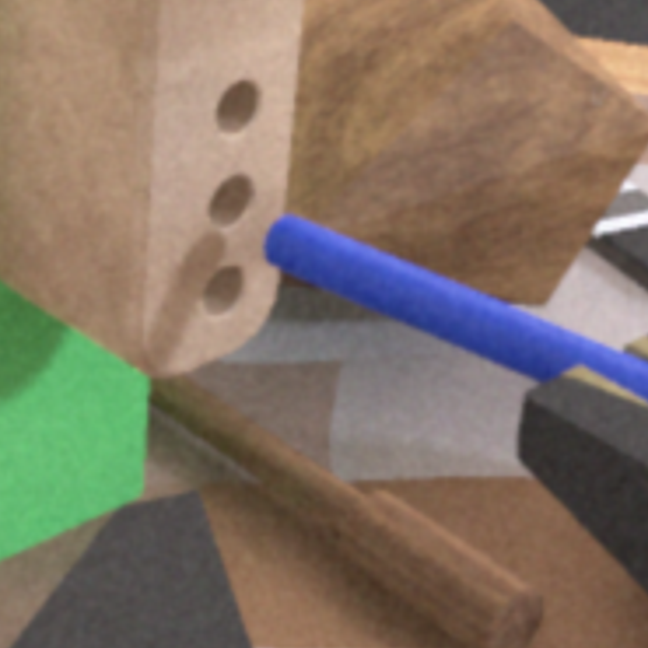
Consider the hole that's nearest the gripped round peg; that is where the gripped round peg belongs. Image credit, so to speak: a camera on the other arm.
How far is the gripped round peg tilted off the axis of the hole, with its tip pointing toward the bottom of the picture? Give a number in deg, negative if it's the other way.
5

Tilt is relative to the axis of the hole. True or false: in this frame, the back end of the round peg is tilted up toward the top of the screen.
True

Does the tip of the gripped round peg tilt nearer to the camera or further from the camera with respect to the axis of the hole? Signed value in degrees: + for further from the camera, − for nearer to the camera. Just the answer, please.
-5

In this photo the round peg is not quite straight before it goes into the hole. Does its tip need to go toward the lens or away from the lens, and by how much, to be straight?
Away from the lens, 5°

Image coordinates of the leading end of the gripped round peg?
(278, 239)

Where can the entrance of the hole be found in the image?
(231, 203)

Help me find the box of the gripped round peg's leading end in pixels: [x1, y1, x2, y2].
[260, 213, 295, 264]

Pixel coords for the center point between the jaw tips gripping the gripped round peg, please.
(595, 379)

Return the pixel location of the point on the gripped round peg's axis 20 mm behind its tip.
(466, 319)

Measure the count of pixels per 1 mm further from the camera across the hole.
7.2

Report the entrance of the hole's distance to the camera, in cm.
17.8 cm

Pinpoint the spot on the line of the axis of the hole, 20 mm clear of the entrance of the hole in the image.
(395, 292)

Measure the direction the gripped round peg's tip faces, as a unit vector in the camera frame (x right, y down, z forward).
[-0.76, -0.36, 0.55]

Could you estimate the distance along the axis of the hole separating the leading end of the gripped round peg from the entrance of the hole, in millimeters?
6.1 mm

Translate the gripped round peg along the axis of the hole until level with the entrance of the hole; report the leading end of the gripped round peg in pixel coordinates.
(231, 213)

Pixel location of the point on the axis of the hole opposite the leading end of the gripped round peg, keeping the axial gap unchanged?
(279, 228)

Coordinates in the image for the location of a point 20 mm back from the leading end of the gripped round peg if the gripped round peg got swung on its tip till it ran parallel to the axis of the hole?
(448, 332)

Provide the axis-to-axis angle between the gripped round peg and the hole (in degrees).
7 degrees
